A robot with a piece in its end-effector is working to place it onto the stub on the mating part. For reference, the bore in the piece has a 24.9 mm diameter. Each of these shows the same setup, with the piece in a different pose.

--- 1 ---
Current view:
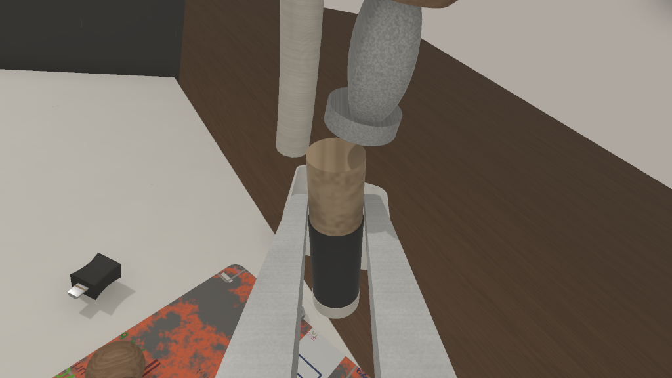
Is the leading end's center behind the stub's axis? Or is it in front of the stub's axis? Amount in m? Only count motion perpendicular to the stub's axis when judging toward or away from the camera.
0.004 m behind

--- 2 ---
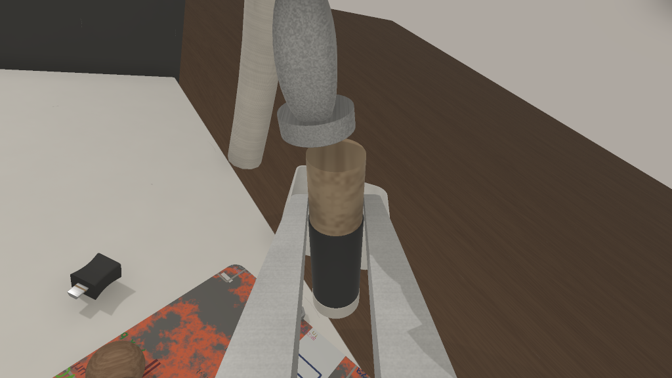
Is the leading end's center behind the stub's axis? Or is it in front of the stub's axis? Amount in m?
0.001 m behind

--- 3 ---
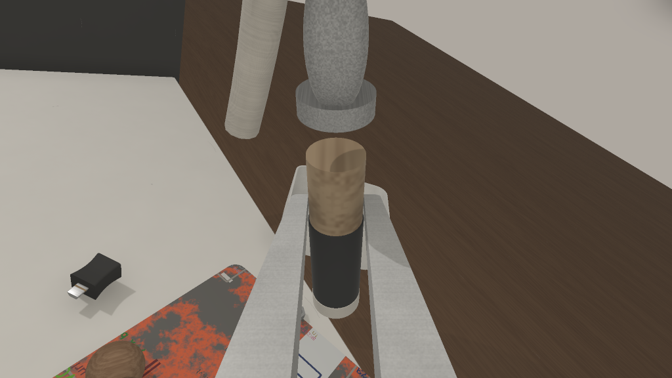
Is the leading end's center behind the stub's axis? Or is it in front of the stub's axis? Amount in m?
0.000 m

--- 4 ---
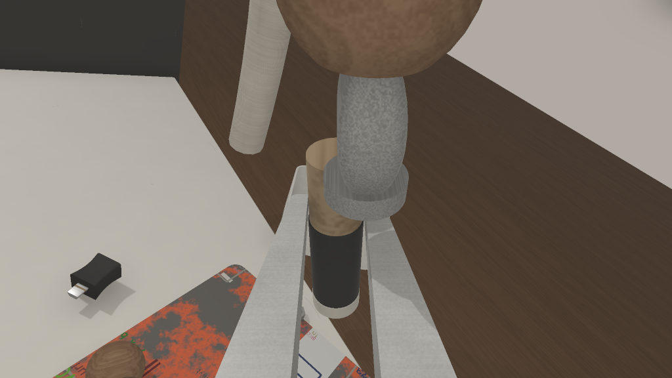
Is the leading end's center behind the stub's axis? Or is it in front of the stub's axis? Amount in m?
0.024 m in front

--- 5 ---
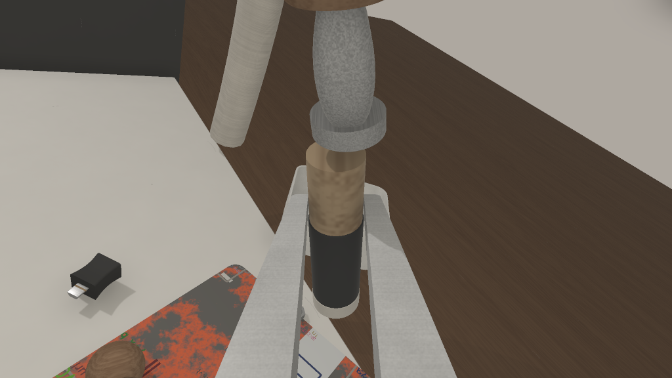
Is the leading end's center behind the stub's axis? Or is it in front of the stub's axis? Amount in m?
0.003 m behind

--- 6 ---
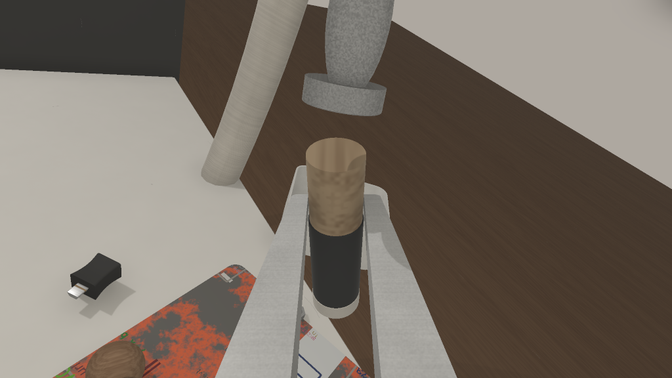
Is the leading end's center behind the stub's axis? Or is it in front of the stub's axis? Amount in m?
0.003 m in front

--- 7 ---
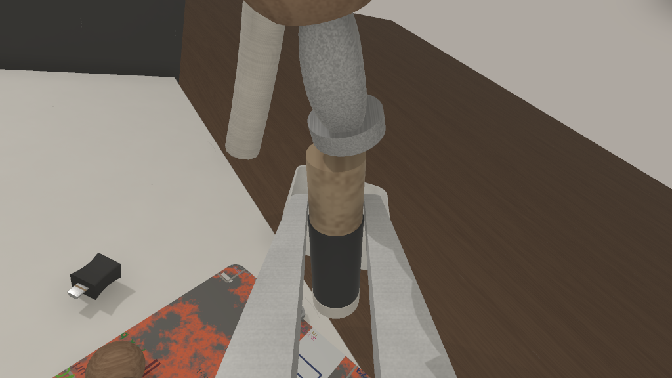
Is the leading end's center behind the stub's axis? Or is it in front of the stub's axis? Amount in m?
0.002 m behind

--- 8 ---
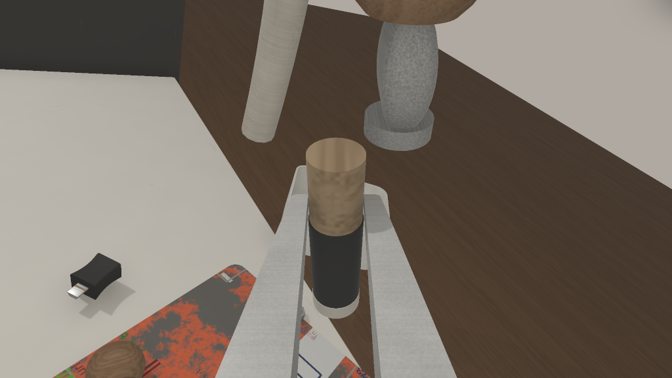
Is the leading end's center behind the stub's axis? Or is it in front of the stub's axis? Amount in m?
0.018 m behind
